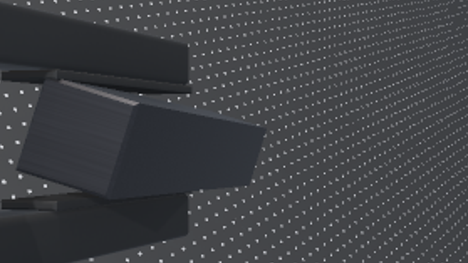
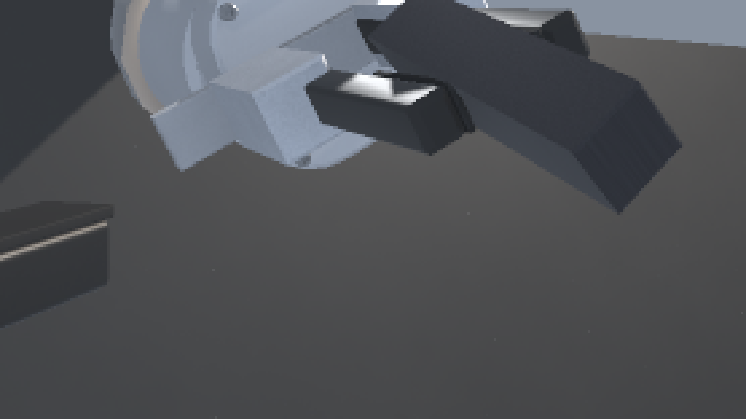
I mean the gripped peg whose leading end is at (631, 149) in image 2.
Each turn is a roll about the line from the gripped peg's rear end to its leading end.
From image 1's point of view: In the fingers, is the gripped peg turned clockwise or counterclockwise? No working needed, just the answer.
Clockwise
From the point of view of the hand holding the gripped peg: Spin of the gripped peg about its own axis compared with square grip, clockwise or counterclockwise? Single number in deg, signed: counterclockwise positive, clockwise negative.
-17
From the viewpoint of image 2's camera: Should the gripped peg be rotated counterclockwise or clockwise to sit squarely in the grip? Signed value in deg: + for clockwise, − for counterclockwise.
+17
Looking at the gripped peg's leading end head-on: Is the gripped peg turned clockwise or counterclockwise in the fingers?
Counterclockwise
